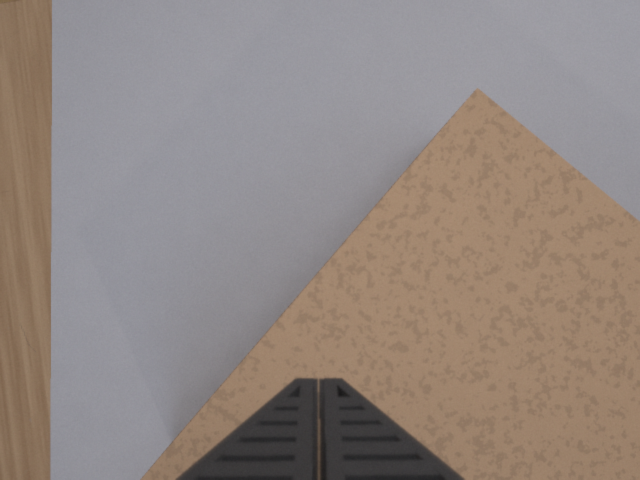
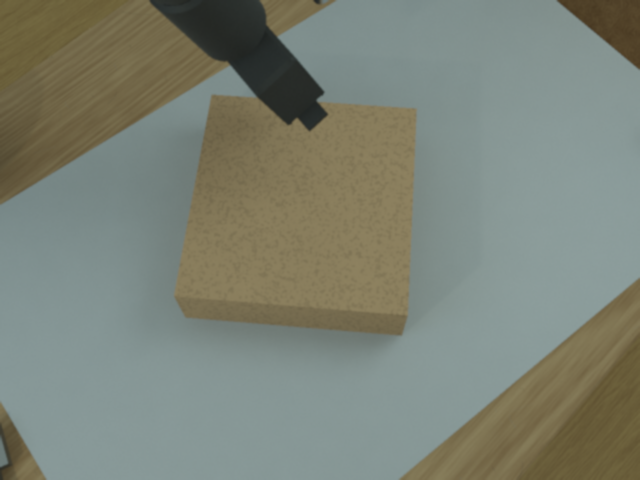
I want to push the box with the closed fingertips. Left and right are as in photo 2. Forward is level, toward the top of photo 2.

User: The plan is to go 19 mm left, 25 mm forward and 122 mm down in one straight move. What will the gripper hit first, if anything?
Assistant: The box
